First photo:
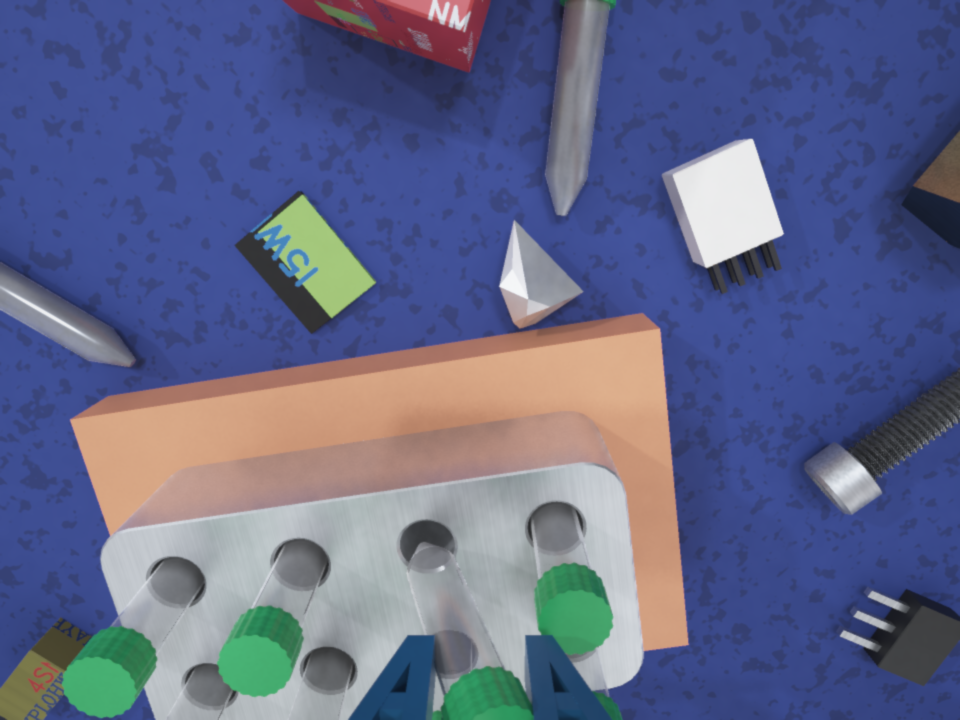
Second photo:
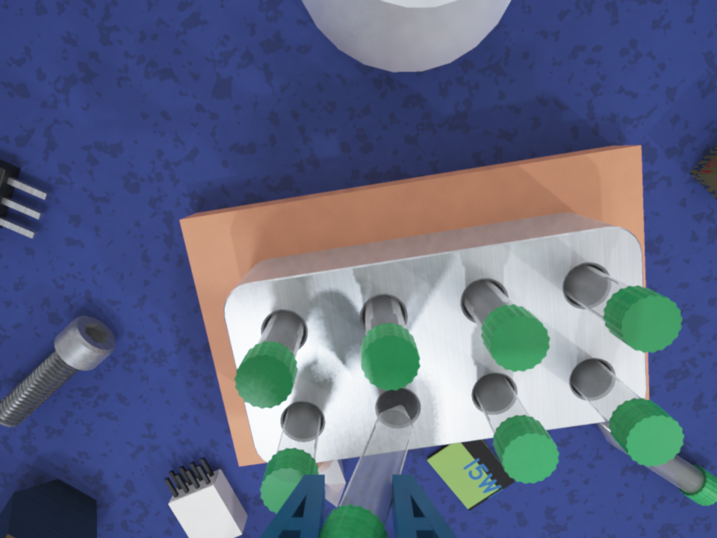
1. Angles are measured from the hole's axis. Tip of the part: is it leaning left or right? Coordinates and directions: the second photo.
Right.
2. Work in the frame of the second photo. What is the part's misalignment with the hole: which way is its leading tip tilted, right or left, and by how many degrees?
Right, 15 degrees
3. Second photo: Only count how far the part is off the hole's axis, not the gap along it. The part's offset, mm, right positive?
1 mm
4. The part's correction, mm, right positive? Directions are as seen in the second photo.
-1 mm
